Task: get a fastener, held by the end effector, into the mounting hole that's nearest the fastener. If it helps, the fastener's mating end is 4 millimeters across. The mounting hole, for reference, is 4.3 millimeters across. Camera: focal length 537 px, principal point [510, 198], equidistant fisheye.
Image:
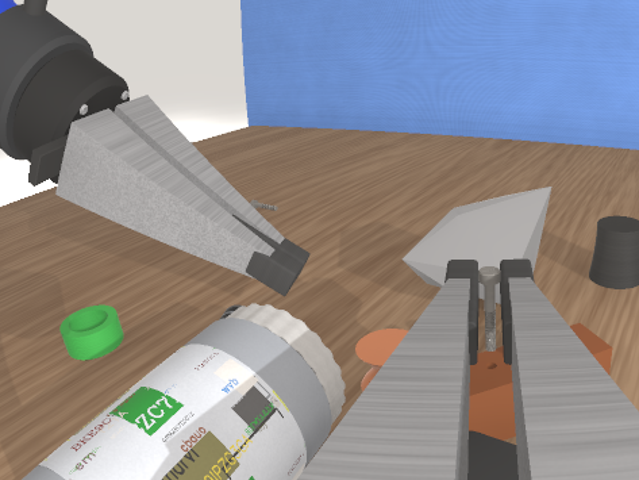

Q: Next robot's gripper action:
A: It's lined up and straight, so slide it straight in.
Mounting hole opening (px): [491, 365]
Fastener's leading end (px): [490, 349]
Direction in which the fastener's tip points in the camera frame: [0.00, 0.95, 0.30]

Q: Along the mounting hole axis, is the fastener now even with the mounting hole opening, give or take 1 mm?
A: No
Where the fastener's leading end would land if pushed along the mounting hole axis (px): [491, 365]
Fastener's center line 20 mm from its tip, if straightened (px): [490, 301]
